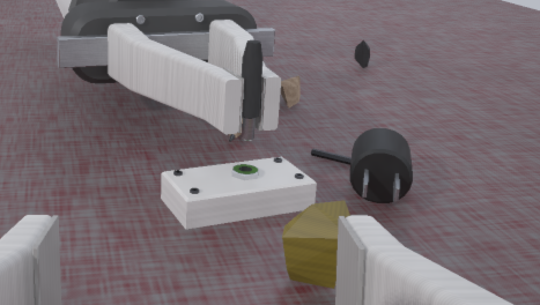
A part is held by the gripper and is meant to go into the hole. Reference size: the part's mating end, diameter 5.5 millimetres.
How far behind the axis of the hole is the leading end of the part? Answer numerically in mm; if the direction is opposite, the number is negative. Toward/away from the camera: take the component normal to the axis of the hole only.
0
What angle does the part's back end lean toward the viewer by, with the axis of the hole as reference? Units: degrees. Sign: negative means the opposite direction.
0
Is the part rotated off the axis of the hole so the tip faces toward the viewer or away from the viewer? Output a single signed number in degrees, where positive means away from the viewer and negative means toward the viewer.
0
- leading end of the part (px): [247, 139]
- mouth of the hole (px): [245, 169]
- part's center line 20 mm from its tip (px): [250, 94]
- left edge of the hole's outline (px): [238, 168]
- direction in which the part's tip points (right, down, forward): [-0.03, 0.95, 0.32]
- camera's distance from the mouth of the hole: 29.8 cm
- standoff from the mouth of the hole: 14 mm
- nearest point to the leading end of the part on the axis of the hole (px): [247, 139]
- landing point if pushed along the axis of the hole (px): [245, 169]
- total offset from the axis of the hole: 0 mm
